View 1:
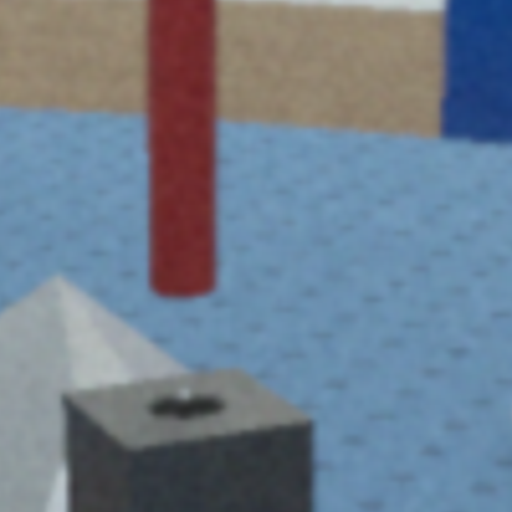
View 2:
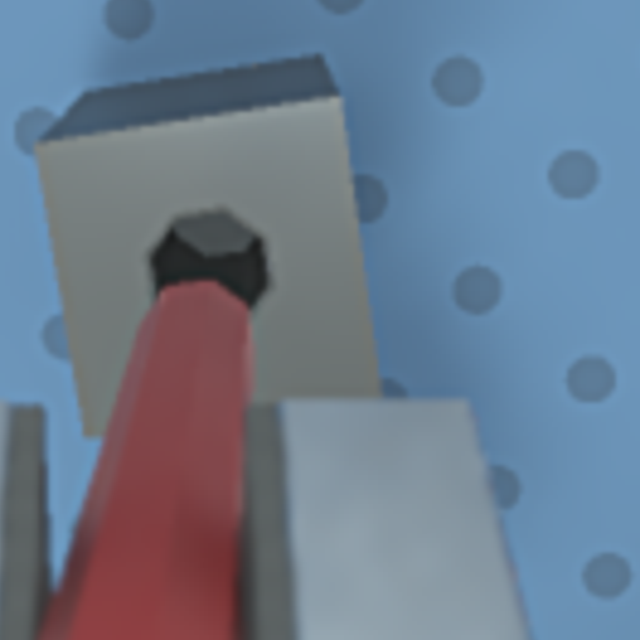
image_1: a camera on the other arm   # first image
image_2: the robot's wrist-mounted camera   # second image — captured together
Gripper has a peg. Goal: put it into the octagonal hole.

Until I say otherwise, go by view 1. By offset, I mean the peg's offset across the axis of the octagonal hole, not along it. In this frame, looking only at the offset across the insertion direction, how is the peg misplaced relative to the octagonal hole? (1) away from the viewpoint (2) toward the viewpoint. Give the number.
1
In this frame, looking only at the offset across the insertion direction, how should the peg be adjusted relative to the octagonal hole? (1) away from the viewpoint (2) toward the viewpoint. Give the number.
2
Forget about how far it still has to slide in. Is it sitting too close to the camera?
No
